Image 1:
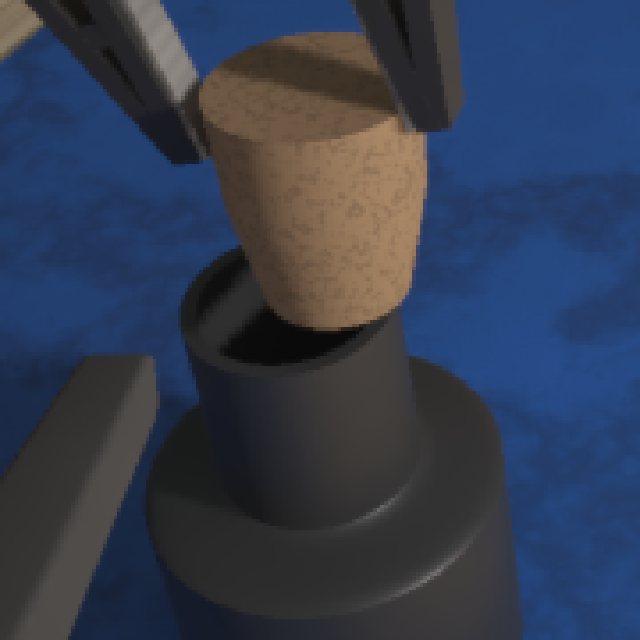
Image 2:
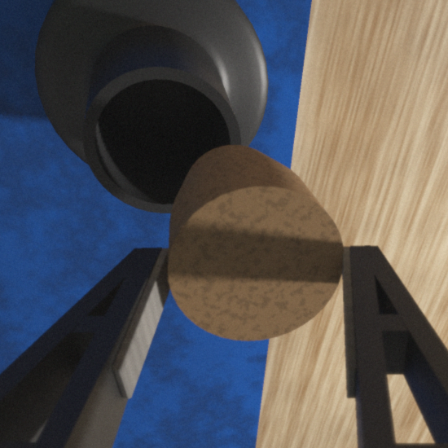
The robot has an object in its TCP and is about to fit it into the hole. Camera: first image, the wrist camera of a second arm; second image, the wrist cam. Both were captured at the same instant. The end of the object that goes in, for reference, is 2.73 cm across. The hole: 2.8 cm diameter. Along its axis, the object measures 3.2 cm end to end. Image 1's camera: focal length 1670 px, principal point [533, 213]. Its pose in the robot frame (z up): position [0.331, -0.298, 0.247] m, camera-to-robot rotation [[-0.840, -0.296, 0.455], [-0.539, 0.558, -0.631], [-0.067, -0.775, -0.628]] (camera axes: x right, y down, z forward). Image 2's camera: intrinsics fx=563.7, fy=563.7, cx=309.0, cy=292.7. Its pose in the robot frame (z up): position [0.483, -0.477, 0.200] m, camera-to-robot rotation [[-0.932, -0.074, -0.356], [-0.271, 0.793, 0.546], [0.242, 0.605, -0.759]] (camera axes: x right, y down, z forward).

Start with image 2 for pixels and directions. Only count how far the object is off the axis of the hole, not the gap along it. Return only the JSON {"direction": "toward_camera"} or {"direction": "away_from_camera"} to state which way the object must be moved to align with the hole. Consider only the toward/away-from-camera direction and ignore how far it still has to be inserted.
{"direction": "toward_camera"}

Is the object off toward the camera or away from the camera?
away from the camera

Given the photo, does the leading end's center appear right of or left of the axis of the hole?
right

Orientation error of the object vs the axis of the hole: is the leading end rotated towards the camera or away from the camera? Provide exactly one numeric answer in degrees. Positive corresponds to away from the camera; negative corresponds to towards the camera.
5

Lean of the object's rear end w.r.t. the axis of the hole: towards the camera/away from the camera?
towards
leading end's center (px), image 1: [338, 283]
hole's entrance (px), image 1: [288, 300]
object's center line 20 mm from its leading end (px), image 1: [322, 163]
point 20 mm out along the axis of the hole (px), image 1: [265, 195]
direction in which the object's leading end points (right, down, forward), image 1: [0.05, 0.83, 0.56]
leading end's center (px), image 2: [233, 192]
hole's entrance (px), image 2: [164, 146]
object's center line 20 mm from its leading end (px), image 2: [248, 236]
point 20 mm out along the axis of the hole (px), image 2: [169, 189]
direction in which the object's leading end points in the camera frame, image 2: [-0.24, -0.54, 0.81]
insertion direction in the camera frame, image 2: [-0.24, -0.60, 0.76]
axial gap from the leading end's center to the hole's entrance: 12 mm
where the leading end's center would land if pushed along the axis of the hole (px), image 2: [226, 168]
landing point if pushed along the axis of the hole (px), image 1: [349, 343]
